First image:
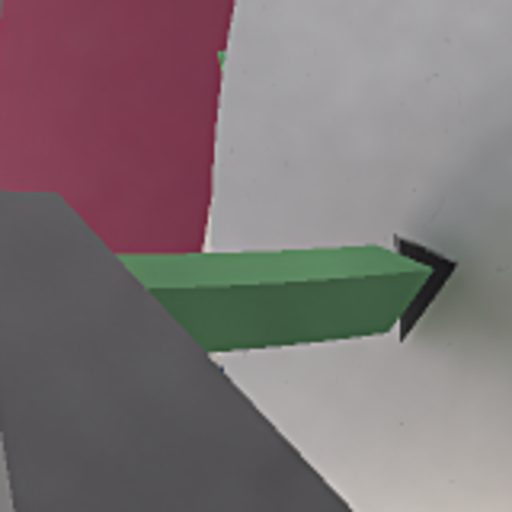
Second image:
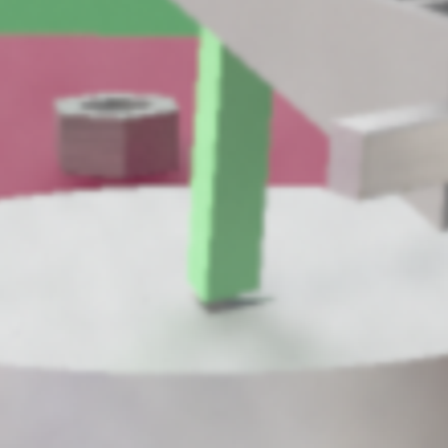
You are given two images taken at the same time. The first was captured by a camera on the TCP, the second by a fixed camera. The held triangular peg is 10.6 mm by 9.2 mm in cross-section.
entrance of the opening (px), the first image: (417, 279)
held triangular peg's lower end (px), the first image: (399, 282)
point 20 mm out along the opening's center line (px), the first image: (268, 277)
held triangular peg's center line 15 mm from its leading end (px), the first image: (294, 292)
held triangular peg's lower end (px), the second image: (217, 290)
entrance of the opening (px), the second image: (226, 302)
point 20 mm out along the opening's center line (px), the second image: (223, 160)
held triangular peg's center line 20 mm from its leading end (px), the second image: (225, 152)
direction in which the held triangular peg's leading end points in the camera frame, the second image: [-0.11, 0.94, 0.33]
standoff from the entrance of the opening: 2 mm
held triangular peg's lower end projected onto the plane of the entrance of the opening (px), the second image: (217, 302)
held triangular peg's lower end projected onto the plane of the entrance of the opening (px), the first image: (410, 282)

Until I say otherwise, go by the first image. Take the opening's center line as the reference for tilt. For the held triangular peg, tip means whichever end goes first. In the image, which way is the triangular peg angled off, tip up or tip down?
Tip up

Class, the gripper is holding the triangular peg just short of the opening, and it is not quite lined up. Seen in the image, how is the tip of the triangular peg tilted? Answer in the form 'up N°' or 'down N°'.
up 4°

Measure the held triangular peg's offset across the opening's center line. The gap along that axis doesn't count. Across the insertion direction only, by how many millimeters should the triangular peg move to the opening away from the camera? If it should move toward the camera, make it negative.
-1 mm

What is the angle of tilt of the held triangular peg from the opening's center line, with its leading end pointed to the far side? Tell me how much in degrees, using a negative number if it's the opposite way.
5

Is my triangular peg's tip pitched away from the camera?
Yes.

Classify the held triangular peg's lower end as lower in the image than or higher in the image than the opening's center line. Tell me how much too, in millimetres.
0 mm

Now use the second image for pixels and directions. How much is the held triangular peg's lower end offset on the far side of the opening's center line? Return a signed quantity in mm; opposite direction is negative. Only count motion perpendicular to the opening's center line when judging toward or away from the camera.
0

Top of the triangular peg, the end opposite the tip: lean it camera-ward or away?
Away

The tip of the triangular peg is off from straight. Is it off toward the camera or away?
away
